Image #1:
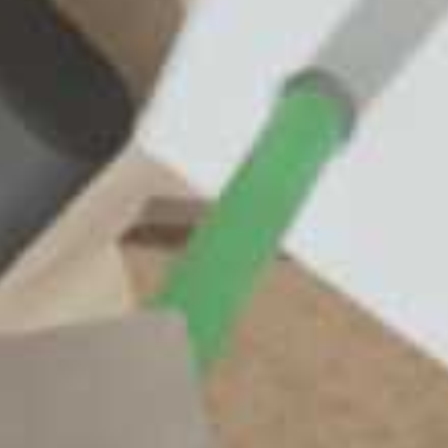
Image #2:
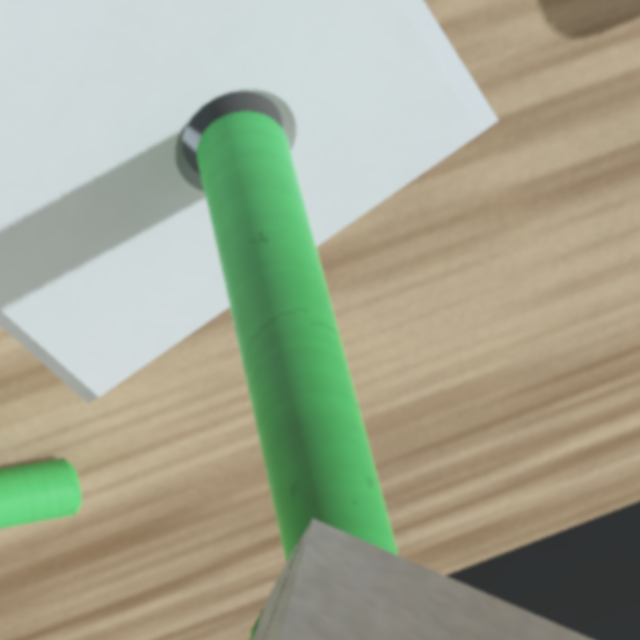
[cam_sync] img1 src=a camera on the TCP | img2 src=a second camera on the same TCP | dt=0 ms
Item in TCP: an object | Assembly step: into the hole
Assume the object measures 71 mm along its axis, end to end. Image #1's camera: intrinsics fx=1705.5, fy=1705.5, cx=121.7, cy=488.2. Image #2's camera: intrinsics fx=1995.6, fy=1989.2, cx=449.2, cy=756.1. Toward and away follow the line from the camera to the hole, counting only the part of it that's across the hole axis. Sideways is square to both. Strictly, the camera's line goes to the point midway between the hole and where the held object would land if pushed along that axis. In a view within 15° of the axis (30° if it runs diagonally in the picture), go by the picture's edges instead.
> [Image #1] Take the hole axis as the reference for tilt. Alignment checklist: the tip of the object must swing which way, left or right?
right
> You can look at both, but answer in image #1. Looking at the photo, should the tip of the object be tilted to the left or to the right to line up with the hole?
To the right.
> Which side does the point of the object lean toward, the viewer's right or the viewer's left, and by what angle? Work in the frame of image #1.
The viewer's left, 7°
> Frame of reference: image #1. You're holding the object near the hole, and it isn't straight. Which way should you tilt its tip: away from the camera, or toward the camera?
toward
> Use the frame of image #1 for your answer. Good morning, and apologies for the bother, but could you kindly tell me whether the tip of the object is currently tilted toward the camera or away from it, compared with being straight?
Away
